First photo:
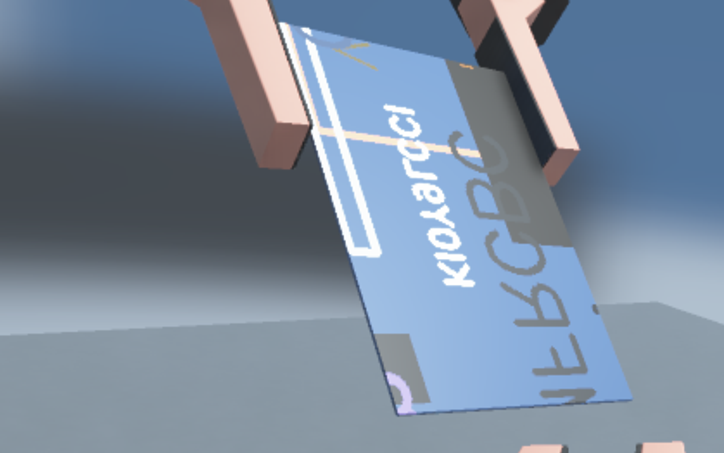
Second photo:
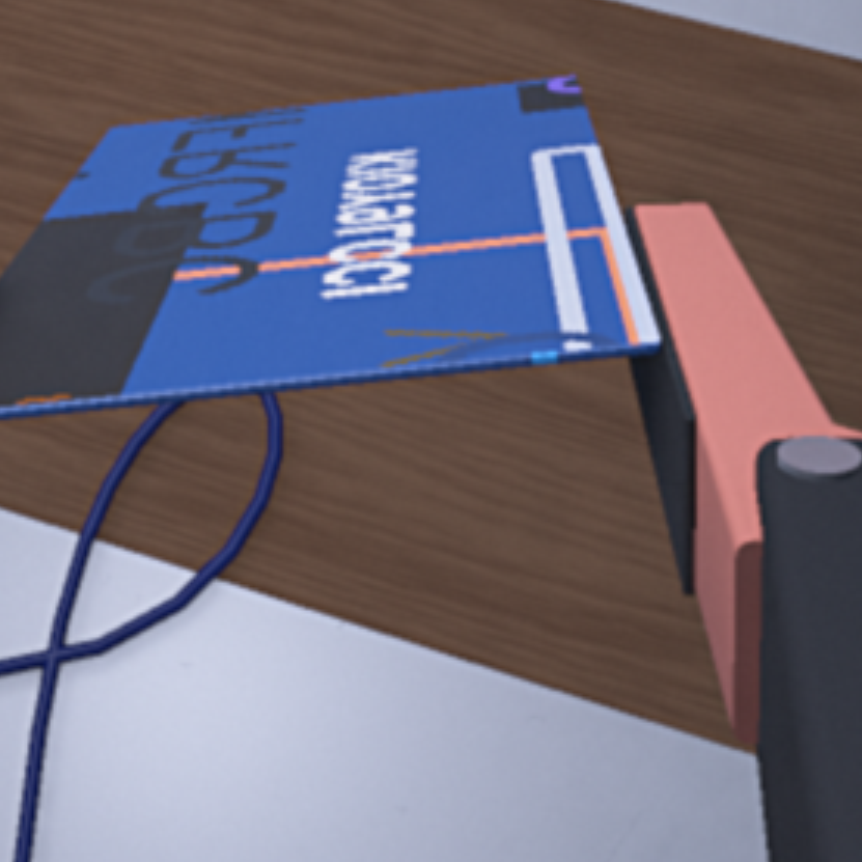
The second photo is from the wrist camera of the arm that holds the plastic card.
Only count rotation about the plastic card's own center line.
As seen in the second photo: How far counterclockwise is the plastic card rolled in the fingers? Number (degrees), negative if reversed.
+5

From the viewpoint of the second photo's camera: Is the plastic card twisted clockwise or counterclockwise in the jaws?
counterclockwise
